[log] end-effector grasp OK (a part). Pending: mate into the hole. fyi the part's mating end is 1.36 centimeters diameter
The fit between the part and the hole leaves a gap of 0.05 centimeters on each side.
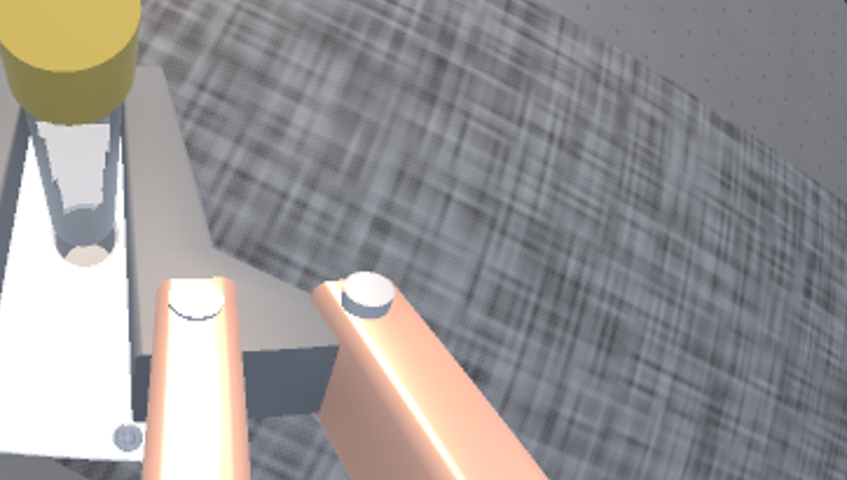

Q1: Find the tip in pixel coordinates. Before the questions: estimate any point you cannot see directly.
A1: (82, 216)

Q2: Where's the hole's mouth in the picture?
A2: (84, 236)

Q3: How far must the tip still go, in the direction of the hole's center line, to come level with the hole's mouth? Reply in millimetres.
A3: Hard to tell from nearly end-on: about 6 to 24 mm. A side view would help.

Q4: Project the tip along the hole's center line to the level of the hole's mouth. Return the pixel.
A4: (84, 236)

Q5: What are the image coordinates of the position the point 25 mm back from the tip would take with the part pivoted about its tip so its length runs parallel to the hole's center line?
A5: (78, 178)

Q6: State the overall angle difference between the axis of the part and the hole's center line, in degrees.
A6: 0
